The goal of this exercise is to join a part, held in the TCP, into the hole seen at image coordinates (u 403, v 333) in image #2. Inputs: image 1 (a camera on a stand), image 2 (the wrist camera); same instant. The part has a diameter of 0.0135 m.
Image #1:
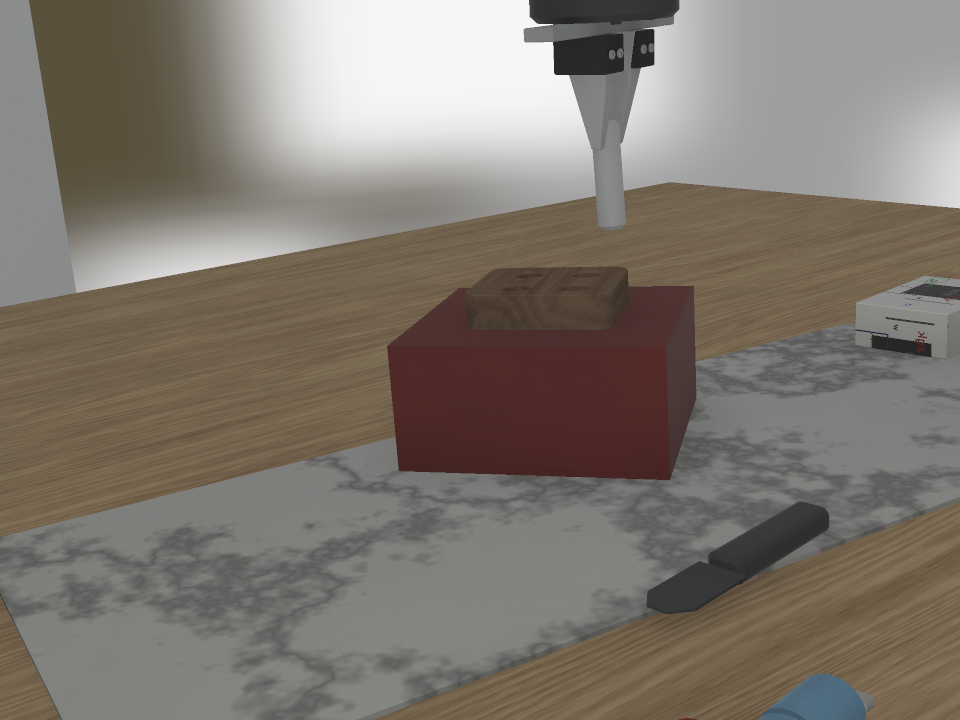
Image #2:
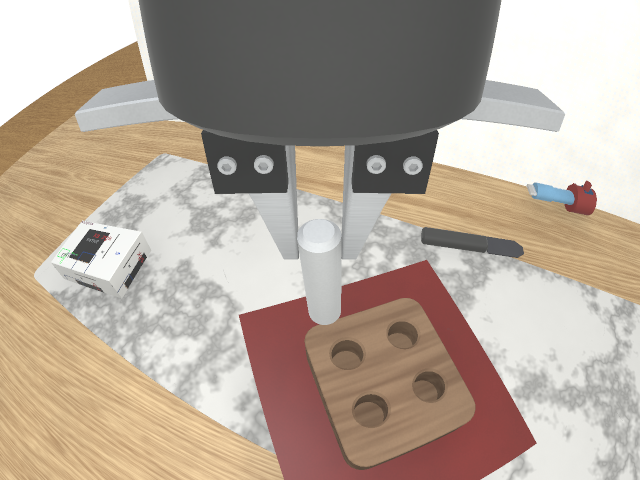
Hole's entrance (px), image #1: [575, 286]
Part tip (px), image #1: [612, 228]
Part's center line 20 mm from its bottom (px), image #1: [609, 187]
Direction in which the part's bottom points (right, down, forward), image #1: [0.10, 0.97, 0.22]
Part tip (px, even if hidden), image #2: [324, 312]
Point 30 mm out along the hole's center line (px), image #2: [416, 299]
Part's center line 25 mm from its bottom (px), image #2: [322, 280]
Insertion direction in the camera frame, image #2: [0.02, 0.67, 0.74]
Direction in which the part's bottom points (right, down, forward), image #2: [0.05, 0.63, 0.77]
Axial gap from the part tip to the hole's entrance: 20.9 mm
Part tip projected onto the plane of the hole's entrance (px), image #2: [325, 334]
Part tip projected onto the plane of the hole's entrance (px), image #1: [614, 270]
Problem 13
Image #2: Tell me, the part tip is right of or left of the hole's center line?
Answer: Left
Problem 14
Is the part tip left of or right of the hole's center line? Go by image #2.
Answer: Left
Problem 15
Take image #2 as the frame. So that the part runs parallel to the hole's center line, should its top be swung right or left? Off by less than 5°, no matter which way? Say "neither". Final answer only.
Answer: neither
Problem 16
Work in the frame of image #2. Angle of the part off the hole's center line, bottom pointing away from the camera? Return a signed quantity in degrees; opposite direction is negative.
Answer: +3
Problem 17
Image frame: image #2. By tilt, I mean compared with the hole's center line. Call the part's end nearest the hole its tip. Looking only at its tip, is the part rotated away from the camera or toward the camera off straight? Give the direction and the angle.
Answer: Away from the camera, 3°
